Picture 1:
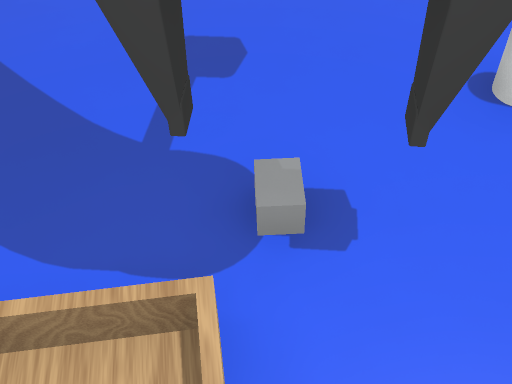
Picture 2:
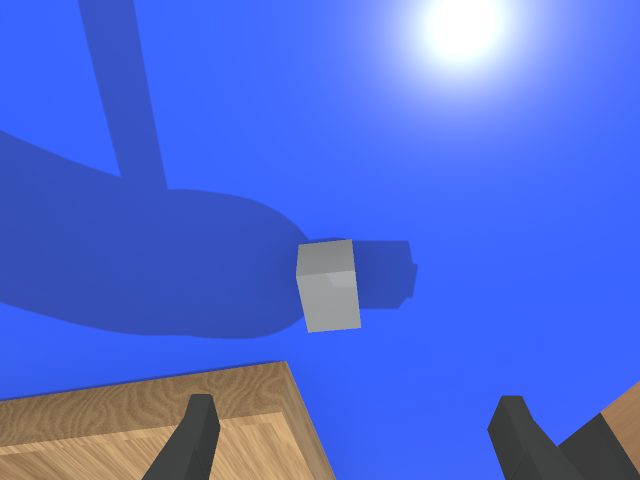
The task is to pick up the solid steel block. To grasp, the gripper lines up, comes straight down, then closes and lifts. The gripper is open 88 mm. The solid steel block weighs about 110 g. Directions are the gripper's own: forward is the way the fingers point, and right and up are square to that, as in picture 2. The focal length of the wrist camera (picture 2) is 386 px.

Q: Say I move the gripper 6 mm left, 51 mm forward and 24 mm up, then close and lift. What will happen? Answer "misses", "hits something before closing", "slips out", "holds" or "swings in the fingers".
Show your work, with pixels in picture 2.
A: Open fingertips: (222, 256) and (445, 256)
Their height above the table: 11 mm
Way in: clear.
The fingers overlap it by 10 mm from their tips.
Width at the pads: 22 mm
Once gripped, the pads press on it head-on.
Weight: about 110 g
Center of mass: (329, 286), 13 mm horizontally from the middle of where it's gripped
The pads can hold that.
Answer: holds

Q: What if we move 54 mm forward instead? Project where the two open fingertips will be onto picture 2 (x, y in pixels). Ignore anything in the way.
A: (245, 296) and (448, 296)

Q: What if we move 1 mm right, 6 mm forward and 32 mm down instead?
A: (235, 445) and (468, 446)

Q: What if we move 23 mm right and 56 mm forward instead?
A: (297, 293) and (498, 293)

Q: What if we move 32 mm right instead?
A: (318, 411) and (595, 413)

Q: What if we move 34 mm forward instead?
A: (236, 330) and (461, 331)

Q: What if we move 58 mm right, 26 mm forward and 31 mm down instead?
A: (380, 398) and (591, 399)

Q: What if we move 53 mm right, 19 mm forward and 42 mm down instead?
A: (368, 427) and (579, 428)
